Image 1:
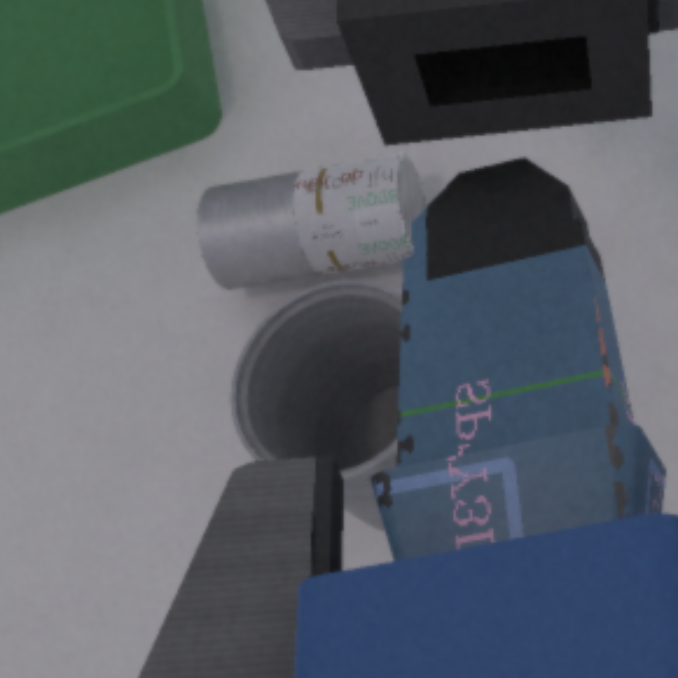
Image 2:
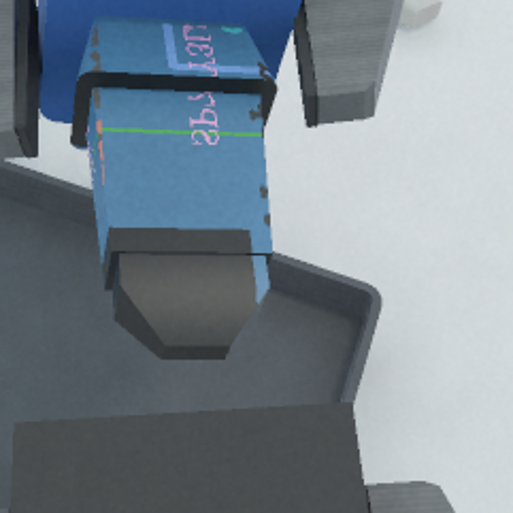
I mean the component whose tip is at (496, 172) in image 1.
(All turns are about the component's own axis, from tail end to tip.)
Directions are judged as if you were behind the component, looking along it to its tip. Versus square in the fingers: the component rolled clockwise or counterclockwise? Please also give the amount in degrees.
counterclockwise, 15°
